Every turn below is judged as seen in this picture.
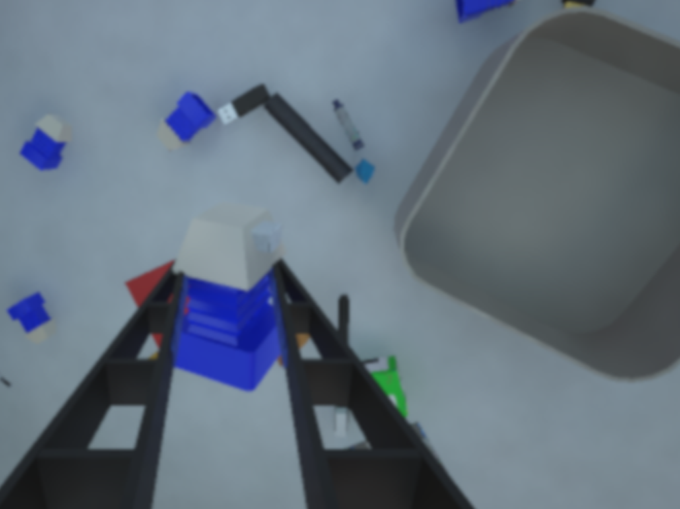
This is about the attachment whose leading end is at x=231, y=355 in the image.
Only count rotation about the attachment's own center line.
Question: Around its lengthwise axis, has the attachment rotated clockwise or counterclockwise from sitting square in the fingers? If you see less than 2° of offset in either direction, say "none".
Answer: Clockwise
